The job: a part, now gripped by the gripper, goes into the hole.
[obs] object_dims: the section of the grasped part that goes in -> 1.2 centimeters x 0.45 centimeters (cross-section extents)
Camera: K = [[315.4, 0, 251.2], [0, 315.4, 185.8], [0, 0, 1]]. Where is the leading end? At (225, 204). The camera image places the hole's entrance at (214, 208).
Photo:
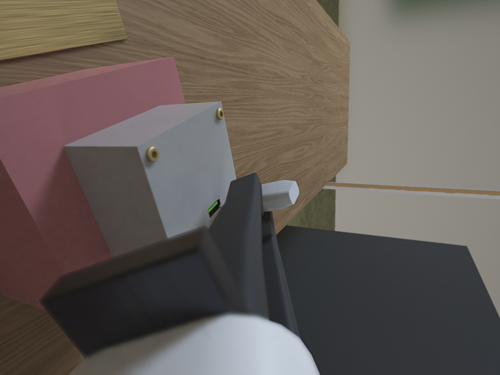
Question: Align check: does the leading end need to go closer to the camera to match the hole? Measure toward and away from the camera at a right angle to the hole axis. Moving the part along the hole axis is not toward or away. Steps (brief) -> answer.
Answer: Leading end at (225, 204), hole at (214, 208)
Gap along the axis ≈ 3.8 mm
Pushed straight in, it lands at (219, 203)
Its miss has a component of 4.0 px farther from the camera
Scale that way ≈ 0.95 px/mm
Offset = 4.0 / 0.95 = 4.2 mm
So: yes
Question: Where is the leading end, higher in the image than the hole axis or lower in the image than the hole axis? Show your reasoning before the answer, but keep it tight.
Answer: Leading end at (225, 204), hole at (214, 208)
Gap along the axis ≈ 3.8 mm
Pushed straight in, it lands at (219, 203)
Its miss has a component of 5.2 px up in the image
Scale that way ≈ 1.84 px/mm
Offset = 5.2 / 1.84 = 2.8 mm
So: higher
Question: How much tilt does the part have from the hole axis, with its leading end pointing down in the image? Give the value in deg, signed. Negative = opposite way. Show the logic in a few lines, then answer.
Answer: Leading end at (225, 204)
30 mm back along its center line: (274, 195)
If it were straight, that would be at (276, 208)
The difference has a component of 12.6 px up in the image
At about 1.99 px/mm, that's 12.6 / 1.99 = 6.3 mm
Its rear end leans asin(6.3 / 30) = 12° that way, so its leading end points down in the image
So: 12
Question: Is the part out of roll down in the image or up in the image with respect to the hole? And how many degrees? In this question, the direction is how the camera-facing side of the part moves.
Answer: down, 1°
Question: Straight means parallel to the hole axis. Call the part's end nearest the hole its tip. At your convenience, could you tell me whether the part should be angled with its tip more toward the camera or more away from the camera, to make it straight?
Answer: Toward
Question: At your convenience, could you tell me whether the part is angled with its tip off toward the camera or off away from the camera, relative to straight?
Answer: Away
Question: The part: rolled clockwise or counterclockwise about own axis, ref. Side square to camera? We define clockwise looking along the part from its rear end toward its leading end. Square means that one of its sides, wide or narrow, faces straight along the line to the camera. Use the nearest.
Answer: counterclockwise
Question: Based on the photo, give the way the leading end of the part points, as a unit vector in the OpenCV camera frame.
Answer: [-0.86, 0.17, 0.48]
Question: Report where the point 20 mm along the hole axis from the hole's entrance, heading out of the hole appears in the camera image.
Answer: (248, 211)
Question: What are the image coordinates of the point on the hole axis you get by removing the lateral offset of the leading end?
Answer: (220, 208)
